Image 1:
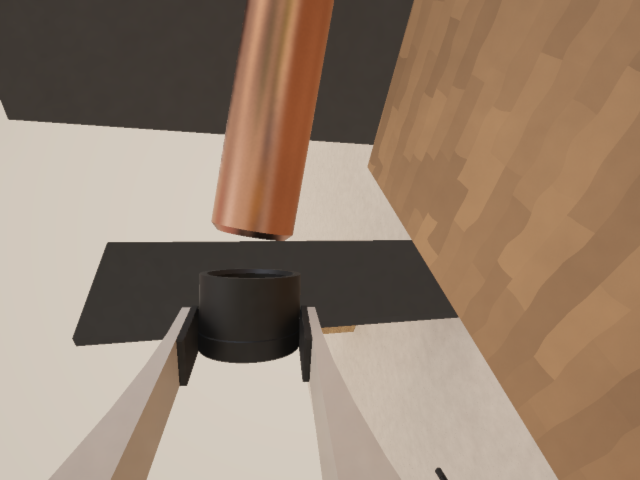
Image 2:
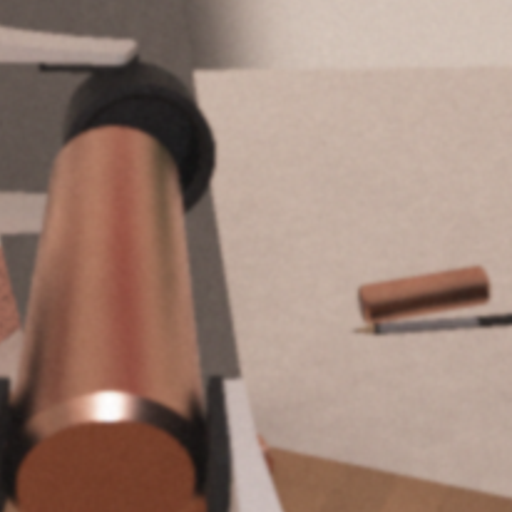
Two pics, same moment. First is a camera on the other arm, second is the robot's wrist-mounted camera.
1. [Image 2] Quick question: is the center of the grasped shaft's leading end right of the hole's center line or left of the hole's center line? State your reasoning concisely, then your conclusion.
Tip at (115, 180), hole at (141, 158)
Gap along the axis ≈ 12.5 mm
Pushed straight in, it lands at (111, 161)
Its miss has a component of 29.9 px left
Scale that way ≈ 4.78 px/mm
Offset = 29.9 / 4.78 = 6.3 mm
Final answer: left
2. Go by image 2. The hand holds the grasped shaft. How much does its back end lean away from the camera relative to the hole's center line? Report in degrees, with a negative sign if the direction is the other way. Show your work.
Tip at (115, 180)
50 mm back along its center line: (111, 337)
If it were straight, that would be at (136, 292)
The difference has a component of 39.3 px away from the camera
At about 6.06 px/mm, that's 39.3 / 6.06 = 6.5 mm
Its back end leans asin(6.5 / 50) = 7° that way, so its tip points toward the camera
Final answer: 7
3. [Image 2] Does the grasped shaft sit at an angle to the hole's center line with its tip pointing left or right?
right
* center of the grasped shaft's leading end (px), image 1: (251, 234)
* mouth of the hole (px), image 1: (251, 272)
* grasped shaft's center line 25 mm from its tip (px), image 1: (265, 153)
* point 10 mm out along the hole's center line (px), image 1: (252, 242)
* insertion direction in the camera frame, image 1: [-0.02, 1.00, 0.01]
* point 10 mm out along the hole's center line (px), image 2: (146, 173)
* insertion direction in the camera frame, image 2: [-0.22, -0.34, 0.92]
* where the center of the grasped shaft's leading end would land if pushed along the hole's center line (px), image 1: (251, 275)
